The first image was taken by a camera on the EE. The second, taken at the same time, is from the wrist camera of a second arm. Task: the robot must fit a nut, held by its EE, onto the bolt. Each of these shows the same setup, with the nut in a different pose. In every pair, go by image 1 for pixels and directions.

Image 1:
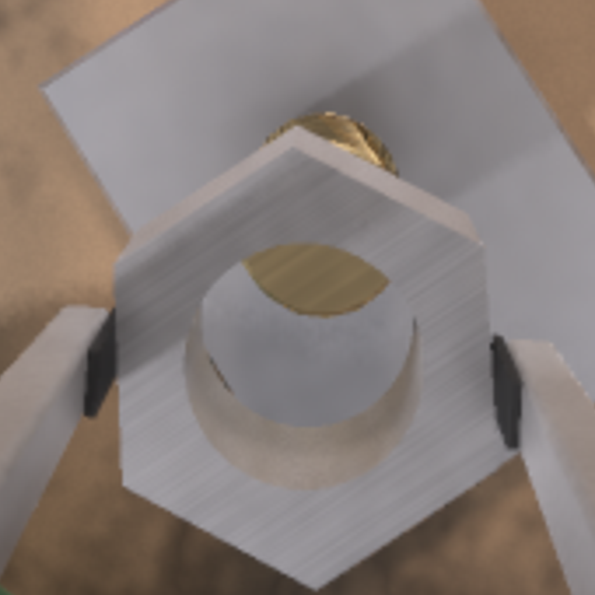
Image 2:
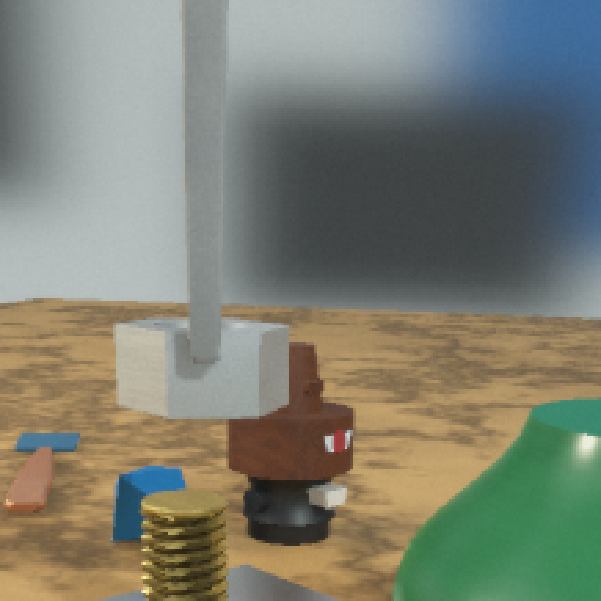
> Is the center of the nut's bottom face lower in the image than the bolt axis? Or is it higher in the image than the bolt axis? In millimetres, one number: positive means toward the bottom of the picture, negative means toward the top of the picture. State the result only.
5.6

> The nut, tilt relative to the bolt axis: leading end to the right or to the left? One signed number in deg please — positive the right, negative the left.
0

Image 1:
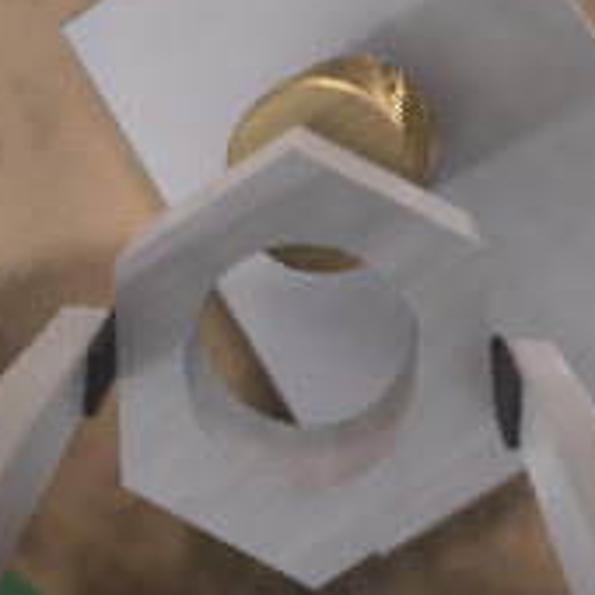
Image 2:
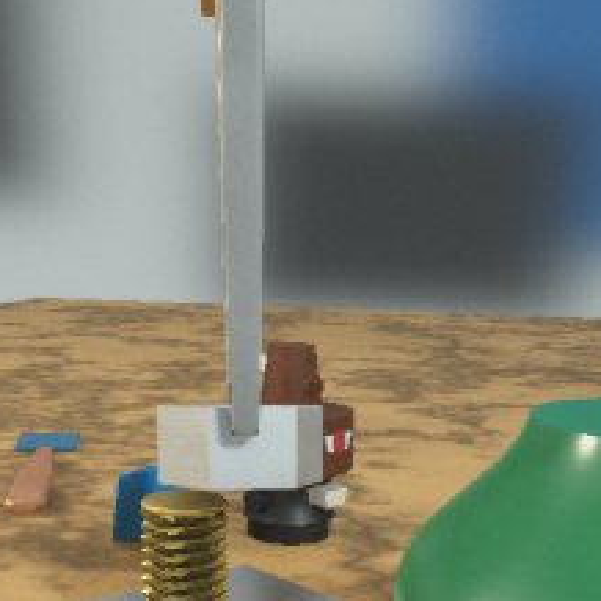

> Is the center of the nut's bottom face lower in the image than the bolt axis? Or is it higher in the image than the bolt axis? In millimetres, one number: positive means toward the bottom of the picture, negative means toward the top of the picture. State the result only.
15.5

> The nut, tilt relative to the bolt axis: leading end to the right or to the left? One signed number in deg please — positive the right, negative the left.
-8

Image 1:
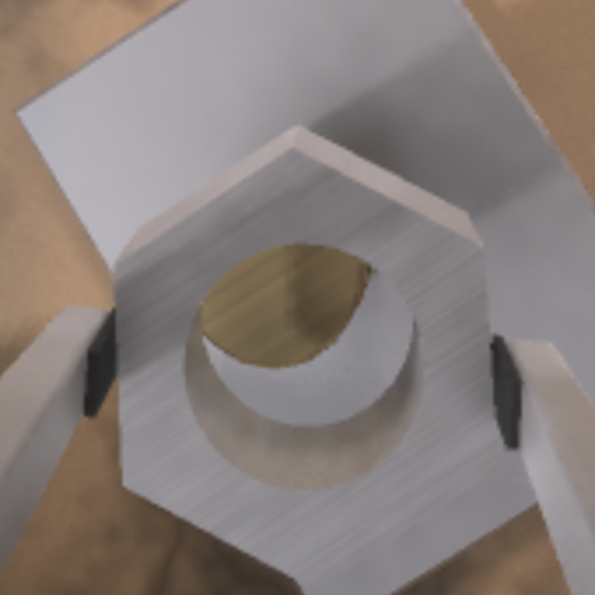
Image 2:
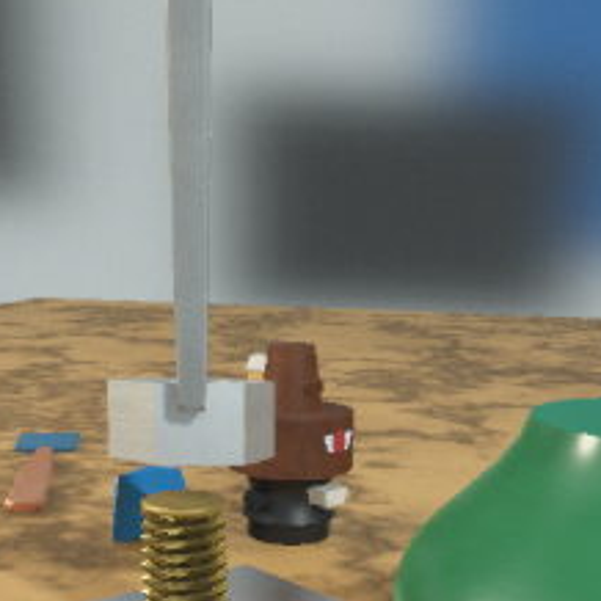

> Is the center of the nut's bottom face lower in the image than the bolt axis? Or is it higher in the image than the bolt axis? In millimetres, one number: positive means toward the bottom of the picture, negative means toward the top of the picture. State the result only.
2.8

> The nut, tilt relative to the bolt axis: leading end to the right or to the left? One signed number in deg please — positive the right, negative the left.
-6
